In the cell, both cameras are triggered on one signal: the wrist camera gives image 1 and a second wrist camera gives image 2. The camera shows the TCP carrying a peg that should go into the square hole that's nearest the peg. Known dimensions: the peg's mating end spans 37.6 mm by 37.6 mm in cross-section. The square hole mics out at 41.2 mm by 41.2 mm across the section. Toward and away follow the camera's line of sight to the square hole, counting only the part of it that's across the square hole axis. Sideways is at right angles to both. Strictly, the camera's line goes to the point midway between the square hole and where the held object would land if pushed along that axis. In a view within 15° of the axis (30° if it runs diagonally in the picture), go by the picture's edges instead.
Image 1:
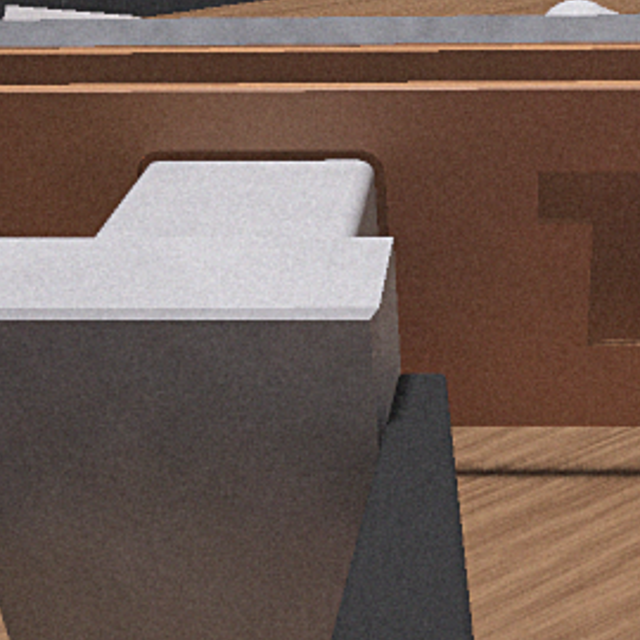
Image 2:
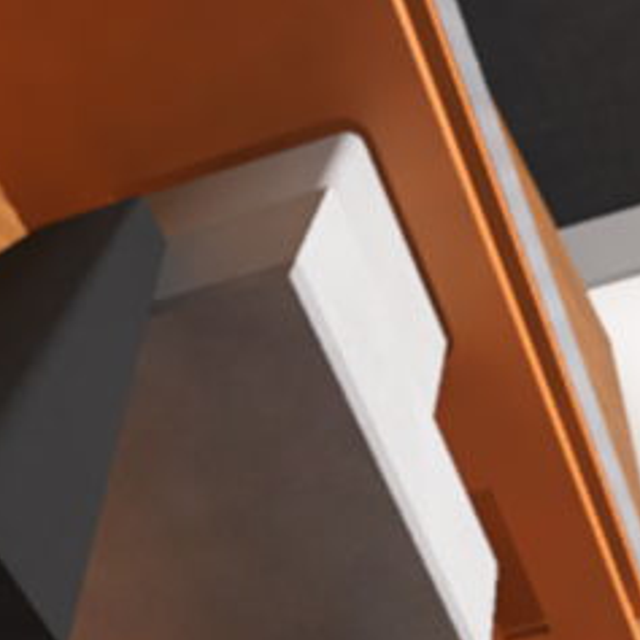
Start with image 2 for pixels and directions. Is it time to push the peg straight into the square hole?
Yes. It's lined up and straight, so push it straight in.
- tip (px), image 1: (270, 264)
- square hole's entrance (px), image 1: (271, 264)
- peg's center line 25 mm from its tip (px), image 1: (241, 337)
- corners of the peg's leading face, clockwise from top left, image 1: (143, 161), (373, 160), (386, 358), (179, 358)
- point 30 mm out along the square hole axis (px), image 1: (235, 352)
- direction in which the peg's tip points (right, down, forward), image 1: [0.02, -0.52, 0.86]
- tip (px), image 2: (288, 280)
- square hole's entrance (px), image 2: (286, 277)
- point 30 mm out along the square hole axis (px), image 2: (242, 376)
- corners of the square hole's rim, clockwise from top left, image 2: (99, 193), (361, 109), (461, 354), (222, 422)
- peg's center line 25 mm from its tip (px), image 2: (251, 363)
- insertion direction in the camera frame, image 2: [0.02, -0.51, 0.86]
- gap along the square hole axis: 1.4 mm
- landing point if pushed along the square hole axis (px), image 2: (290, 276)
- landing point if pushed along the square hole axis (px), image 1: (272, 261)
